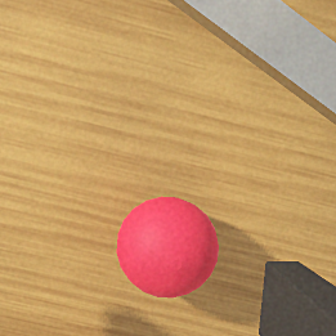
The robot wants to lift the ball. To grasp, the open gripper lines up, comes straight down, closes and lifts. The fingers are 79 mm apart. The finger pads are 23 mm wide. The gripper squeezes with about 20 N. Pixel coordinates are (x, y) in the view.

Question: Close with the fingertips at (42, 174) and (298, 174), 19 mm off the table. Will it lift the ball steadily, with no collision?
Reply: No.
